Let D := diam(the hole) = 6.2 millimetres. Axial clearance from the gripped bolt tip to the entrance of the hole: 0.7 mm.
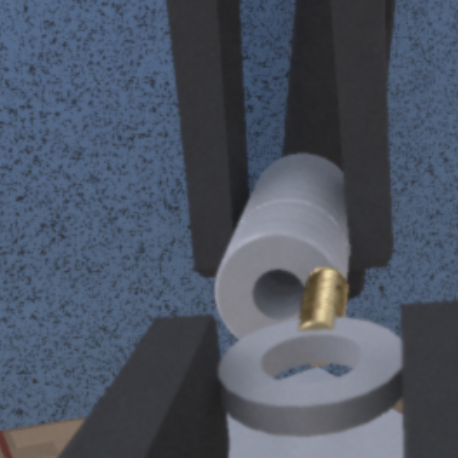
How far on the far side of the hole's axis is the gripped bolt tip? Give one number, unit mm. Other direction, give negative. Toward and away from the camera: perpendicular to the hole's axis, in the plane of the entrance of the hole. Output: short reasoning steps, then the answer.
Tip at (326, 286), hole at (278, 294)
Gap along the axis ≈ 0.7 mm
Pushed straight in, it lands at (327, 283)
Its miss has a component of 21.1 px toward the camera
Scale that way ≈ 8.22 px/mm
Offset = 21.1 / 8.22 = 2.6 mm
Final answer: -2.6
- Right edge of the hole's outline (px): (305, 300)
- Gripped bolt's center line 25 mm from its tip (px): (309, 398)
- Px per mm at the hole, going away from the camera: 8.2
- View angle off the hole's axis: 24 degrees
